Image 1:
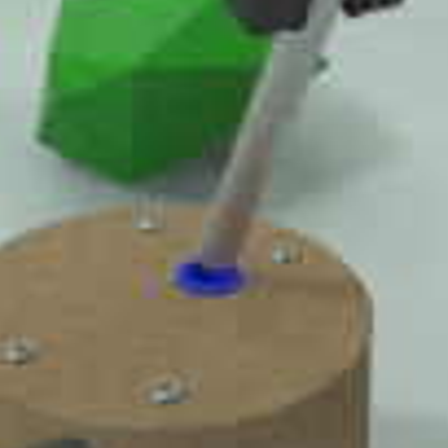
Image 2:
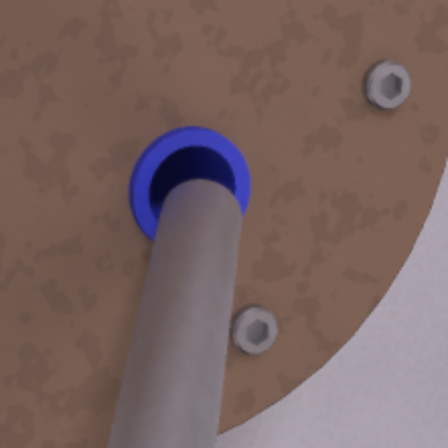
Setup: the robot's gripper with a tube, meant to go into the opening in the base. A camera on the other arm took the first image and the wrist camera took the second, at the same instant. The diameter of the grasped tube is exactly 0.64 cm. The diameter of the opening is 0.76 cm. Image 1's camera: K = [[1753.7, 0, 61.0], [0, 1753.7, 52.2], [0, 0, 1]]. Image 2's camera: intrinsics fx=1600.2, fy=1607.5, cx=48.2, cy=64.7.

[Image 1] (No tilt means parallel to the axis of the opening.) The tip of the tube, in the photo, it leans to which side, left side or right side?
left
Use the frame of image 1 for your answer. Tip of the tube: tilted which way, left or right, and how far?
13° to the left
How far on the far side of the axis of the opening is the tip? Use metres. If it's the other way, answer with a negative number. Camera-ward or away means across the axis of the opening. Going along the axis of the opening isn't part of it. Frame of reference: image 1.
-0.0006
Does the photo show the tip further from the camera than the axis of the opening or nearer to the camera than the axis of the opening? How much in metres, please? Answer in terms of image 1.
nearer, 0.0006 m
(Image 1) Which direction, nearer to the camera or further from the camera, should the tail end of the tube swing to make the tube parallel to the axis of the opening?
further
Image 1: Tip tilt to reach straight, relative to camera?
25° toward the camera.
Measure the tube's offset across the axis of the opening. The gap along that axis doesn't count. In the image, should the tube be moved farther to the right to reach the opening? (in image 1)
No
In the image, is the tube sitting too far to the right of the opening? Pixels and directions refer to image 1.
Yes
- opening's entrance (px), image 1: [209, 273]
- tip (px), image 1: [216, 254]
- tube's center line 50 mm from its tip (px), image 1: [301, 39]
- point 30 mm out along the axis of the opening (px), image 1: [207, 95]
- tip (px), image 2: [201, 216]
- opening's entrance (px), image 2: [192, 191]
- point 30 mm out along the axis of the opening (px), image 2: [367, 301]
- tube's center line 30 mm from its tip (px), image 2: [165, 424]
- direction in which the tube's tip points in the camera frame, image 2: [0.16, -0.34, 0.93]
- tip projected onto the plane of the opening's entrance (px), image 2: [184, 205]
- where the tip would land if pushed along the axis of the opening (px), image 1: [217, 275]
